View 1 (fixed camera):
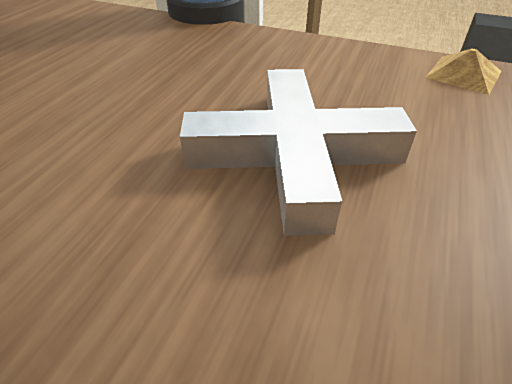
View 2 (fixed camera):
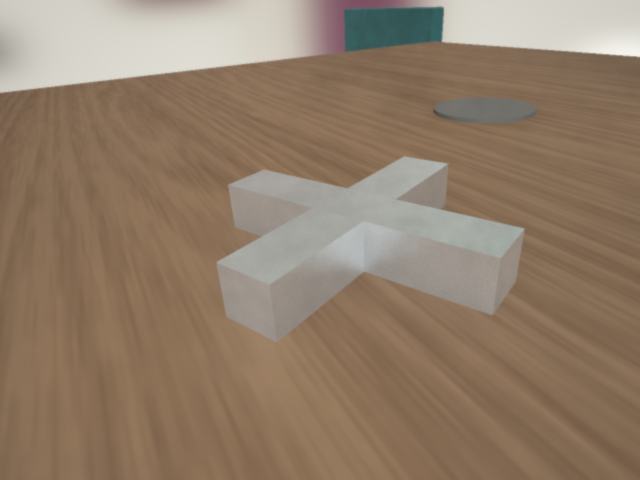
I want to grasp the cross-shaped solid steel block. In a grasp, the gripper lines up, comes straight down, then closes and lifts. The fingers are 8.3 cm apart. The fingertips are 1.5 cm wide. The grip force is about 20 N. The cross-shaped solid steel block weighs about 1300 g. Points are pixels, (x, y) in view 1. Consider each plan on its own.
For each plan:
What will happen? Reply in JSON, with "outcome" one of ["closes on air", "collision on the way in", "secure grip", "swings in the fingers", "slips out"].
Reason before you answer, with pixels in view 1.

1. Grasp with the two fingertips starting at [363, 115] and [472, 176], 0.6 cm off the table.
Way in: clear.
The fingers overlap it by 1.9 cm from their tips.
They meet a corner or a slope.
That's too steep for friction to hold.
Answer: {"outcome": "slips out"}

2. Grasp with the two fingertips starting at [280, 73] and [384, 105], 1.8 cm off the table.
Way in: a finger hits the cross-shaped solid steel block at [275, 69].
Answer: {"outcome": "collision on the way in"}
